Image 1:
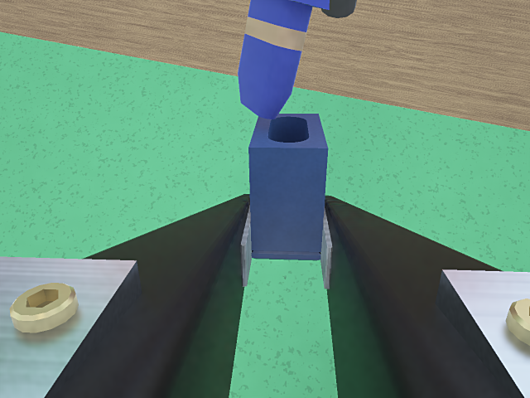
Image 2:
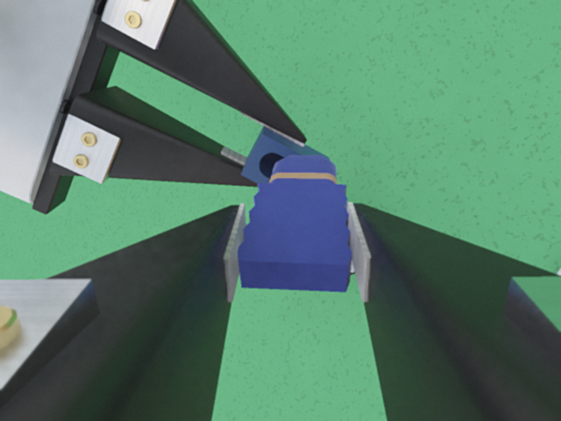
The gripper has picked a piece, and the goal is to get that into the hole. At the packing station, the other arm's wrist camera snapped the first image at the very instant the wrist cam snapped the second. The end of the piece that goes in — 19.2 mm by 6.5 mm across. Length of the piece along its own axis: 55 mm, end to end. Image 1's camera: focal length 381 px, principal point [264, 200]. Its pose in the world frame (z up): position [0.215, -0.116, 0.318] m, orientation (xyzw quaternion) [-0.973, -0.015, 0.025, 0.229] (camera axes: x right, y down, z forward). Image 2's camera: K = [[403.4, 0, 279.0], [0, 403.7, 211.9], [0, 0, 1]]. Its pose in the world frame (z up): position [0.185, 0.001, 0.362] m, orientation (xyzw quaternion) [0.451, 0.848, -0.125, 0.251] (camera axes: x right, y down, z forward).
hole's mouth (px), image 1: [288, 128]
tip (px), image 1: [257, 109]
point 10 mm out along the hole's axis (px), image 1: [289, 82]
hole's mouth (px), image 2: [289, 174]
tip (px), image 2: [305, 161]
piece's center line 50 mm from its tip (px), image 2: [294, 260]
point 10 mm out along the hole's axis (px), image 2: [289, 183]
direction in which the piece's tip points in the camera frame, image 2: [0.10, -0.53, 0.84]
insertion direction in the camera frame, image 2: [0.00, -0.35, 0.94]
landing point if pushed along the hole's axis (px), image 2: [305, 158]
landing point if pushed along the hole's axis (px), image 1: [257, 125]
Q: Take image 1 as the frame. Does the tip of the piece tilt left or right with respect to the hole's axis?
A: left
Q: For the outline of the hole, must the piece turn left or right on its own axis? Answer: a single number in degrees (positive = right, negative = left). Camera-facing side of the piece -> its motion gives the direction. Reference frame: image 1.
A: -30
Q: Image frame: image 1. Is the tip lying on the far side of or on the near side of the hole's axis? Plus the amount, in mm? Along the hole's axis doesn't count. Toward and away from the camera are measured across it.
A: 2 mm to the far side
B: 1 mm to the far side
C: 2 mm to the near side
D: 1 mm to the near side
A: A
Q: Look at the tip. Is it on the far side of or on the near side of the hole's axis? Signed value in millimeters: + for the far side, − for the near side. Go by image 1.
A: 2
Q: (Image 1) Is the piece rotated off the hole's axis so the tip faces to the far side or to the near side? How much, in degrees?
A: 0°
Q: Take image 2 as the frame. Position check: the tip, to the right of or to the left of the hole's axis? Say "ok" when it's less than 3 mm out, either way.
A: right
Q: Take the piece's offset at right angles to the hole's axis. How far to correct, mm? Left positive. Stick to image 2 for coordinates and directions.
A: 5 mm
